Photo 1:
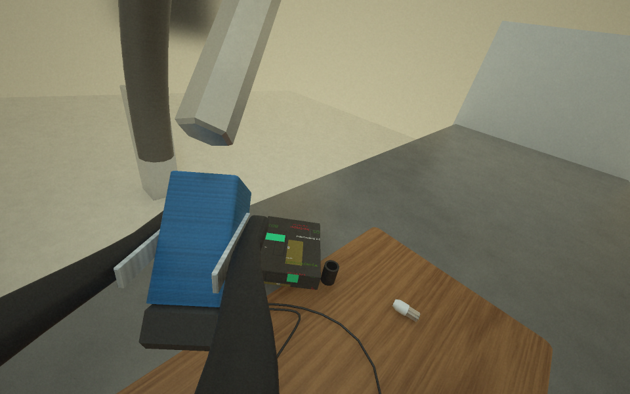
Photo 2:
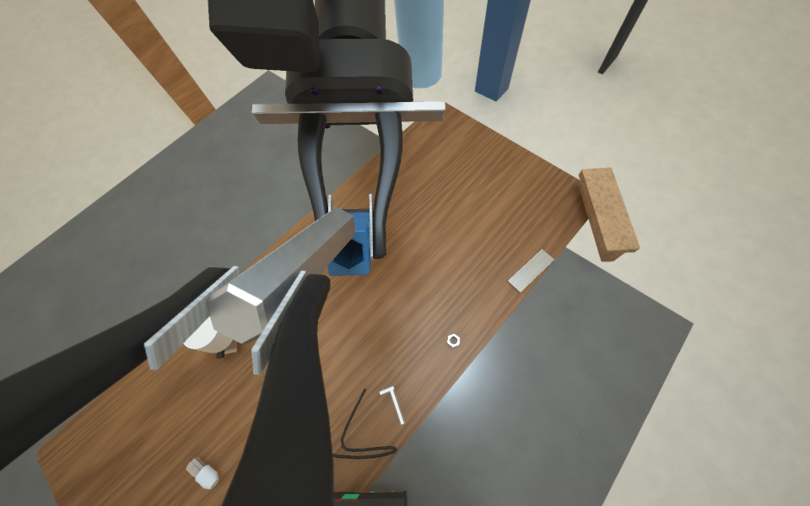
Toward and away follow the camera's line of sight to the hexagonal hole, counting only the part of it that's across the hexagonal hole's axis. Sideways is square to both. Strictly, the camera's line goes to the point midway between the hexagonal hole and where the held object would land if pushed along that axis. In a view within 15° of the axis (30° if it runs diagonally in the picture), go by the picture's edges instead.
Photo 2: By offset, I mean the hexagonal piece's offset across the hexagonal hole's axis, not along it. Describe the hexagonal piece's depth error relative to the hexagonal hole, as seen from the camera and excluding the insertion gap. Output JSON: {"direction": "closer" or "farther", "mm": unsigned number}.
{"direction": "closer", "mm": 15.2}

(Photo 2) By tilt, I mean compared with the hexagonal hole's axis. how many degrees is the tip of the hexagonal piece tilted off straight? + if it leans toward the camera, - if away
+4.9°

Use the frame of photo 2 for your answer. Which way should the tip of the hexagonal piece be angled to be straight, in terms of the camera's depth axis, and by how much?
Away from the camera, 4.9°

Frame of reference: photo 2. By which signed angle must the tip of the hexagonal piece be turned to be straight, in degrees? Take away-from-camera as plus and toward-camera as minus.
+4.9°

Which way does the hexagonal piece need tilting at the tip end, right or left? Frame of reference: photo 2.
Left

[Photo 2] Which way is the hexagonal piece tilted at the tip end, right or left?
Right

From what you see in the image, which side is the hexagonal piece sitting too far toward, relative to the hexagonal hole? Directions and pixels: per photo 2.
The left

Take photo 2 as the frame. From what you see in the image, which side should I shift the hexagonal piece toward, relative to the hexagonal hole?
The right
